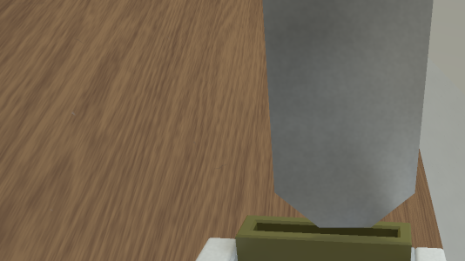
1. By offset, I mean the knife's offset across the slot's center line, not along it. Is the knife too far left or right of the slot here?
right
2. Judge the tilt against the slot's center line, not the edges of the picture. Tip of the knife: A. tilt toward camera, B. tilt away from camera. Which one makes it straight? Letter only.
A
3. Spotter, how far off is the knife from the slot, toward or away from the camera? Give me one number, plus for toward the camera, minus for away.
+3 mm
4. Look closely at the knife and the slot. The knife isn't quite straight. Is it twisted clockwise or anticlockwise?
anticlockwise
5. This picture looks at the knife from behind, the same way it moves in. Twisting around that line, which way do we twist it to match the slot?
Clockwise.
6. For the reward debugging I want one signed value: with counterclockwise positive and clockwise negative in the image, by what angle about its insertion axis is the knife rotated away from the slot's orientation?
7.3°
